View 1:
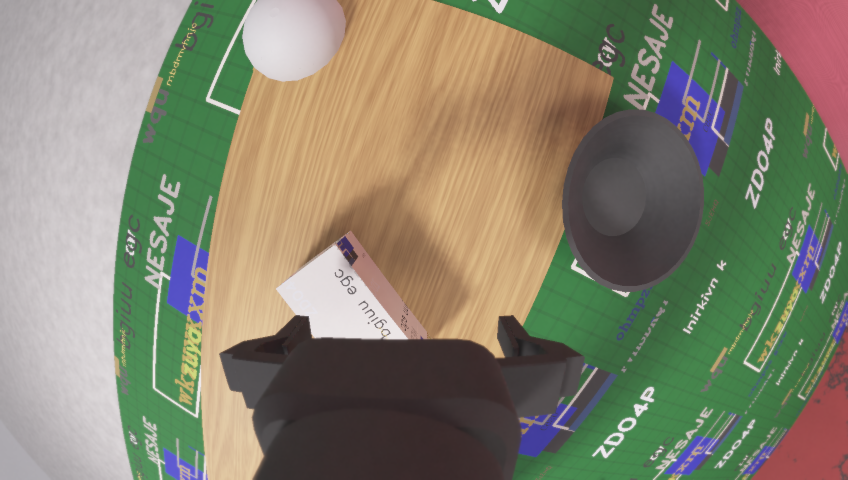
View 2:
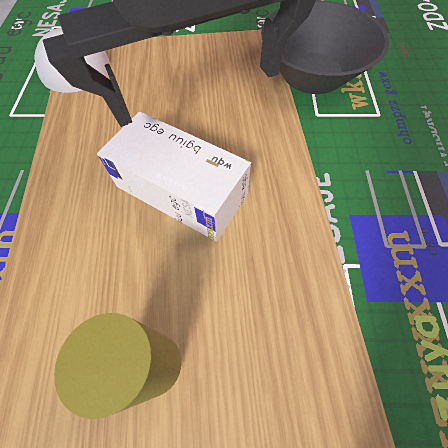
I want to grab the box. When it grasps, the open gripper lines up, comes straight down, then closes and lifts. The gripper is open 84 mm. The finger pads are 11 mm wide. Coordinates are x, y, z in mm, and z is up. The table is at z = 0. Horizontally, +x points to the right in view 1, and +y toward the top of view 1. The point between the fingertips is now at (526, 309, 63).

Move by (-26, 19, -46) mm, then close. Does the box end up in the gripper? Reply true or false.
false
